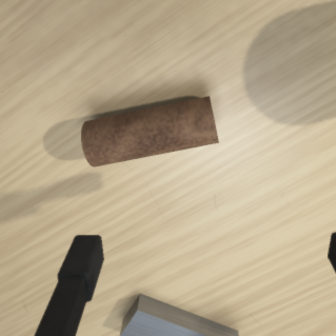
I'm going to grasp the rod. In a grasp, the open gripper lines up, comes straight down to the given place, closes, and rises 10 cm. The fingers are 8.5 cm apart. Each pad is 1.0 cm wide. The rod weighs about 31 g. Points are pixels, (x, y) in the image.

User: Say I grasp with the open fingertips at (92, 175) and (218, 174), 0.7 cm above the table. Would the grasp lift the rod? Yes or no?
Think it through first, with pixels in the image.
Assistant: Way in: clear.
Between the pads: nothing. They close 0.8 cm to the side of it.
Answer: No
